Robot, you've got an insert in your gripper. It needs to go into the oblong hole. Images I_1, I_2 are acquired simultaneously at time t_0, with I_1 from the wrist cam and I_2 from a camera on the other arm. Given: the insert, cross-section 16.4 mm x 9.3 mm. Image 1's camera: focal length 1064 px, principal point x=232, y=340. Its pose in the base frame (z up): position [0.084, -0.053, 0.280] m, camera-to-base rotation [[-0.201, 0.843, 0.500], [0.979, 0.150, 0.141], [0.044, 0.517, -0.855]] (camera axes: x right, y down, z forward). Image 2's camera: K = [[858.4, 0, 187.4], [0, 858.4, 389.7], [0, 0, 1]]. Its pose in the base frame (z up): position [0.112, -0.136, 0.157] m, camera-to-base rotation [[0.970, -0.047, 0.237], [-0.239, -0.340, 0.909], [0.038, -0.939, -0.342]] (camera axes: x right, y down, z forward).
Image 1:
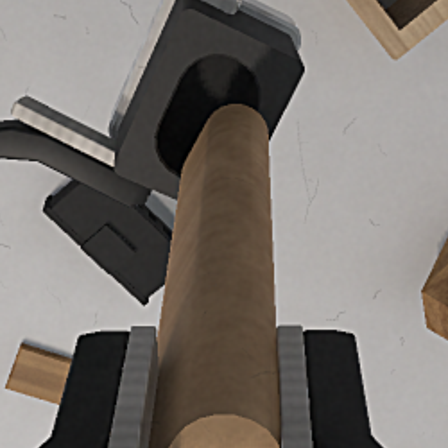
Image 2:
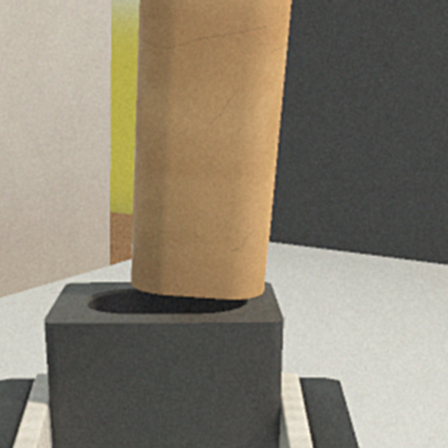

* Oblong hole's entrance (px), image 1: x=207, y=119
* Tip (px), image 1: x=224, y=155
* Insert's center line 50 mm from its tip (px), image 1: x=214, y=327
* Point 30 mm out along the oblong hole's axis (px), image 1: x=216, y=194
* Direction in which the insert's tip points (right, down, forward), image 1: [0.01, -0.51, 0.86]
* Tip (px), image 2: x=197, y=285
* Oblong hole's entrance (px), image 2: x=166, y=300
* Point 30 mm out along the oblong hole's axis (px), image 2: x=161, y=24
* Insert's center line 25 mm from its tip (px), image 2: x=210, y=68
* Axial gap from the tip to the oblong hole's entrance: 0.7 mm
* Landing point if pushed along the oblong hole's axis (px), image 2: x=197, y=291
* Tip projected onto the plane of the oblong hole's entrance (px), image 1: x=224, y=154
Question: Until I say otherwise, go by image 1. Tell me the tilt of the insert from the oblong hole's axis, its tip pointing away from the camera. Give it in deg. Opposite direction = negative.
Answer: -2
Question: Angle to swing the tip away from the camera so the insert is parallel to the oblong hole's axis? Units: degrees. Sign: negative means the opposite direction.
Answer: 2
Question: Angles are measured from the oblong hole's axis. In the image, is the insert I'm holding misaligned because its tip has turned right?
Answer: Yes
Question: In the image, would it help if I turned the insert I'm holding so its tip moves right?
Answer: No
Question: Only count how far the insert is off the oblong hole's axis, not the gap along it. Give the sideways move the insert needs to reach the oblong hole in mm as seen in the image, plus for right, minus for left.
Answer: -1.7 mm
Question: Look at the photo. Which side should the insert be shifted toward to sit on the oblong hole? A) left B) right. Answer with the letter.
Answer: A
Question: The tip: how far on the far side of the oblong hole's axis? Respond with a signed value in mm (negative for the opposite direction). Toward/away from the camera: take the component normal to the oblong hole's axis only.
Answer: 5.5
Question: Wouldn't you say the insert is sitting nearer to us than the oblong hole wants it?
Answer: No
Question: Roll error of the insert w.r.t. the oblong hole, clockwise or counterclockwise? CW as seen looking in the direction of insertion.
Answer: Clockwise
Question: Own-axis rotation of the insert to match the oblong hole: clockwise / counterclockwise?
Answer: Counterclockwise
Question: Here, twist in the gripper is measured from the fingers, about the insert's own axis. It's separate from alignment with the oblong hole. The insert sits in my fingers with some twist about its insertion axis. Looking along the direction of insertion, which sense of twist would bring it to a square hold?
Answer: Counterclockwise
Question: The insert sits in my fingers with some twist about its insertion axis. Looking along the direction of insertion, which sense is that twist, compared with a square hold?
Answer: Clockwise
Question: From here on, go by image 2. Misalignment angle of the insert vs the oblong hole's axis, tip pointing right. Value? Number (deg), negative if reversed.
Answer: -4
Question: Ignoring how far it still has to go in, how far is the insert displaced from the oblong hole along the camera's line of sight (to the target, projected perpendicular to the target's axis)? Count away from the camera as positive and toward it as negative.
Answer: +4.4 mm
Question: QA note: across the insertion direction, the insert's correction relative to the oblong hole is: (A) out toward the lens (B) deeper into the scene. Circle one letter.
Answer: A
